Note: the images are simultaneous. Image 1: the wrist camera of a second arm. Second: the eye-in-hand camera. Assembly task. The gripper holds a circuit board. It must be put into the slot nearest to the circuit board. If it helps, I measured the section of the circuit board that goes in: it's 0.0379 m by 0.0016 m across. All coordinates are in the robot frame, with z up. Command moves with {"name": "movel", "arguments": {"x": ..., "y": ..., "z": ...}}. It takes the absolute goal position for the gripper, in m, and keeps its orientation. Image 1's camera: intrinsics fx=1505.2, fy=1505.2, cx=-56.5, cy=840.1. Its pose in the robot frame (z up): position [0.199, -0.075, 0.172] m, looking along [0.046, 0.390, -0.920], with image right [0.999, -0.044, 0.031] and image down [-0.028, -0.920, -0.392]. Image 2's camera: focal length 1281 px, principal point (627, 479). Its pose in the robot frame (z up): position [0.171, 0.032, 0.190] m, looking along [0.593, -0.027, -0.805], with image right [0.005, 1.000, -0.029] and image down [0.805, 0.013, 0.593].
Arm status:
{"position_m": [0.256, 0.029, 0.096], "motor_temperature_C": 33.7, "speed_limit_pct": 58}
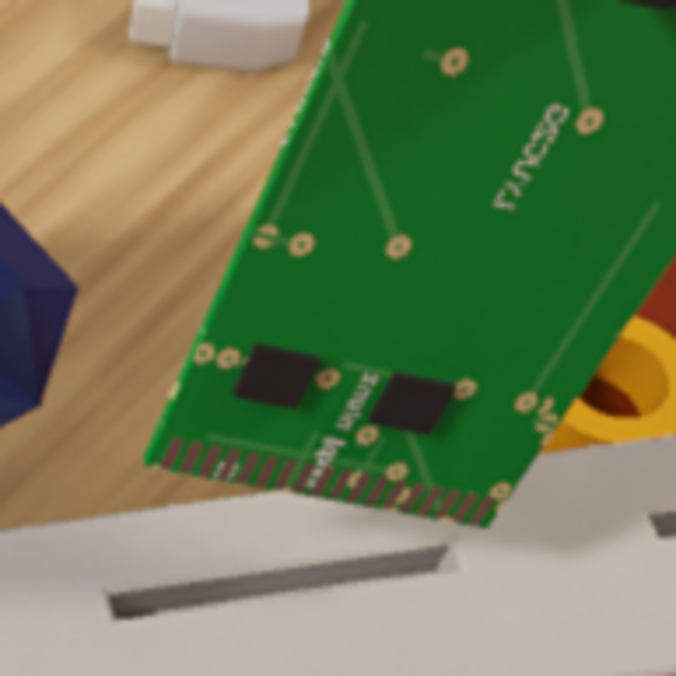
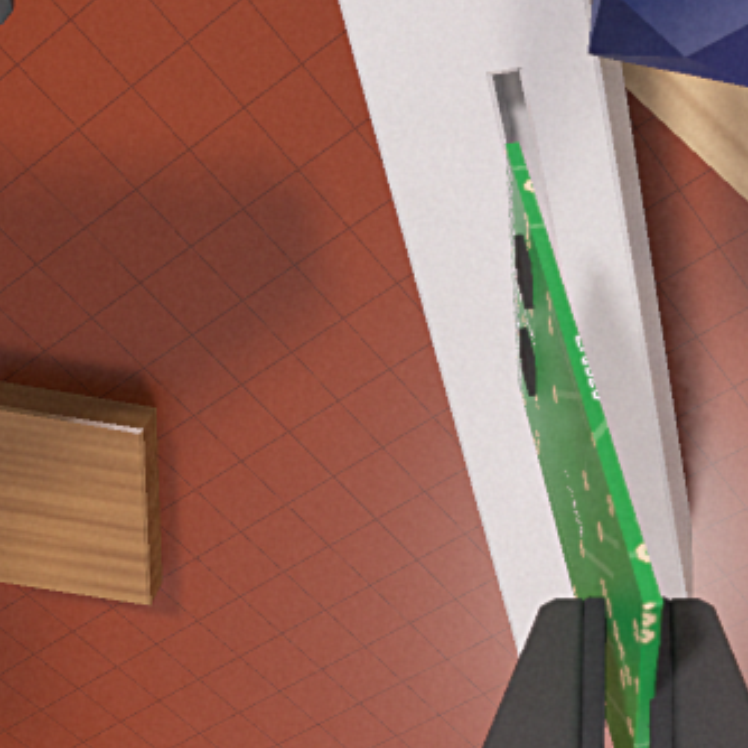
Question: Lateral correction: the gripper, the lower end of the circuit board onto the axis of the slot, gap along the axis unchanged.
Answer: {"name": "movel", "arguments": {"x": 0.257, "y": 0.030, "z": 0.096}}
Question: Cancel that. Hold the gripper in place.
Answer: {"name": "movel", "arguments": {"x": 0.256, "y": 0.029, "z": 0.096}}
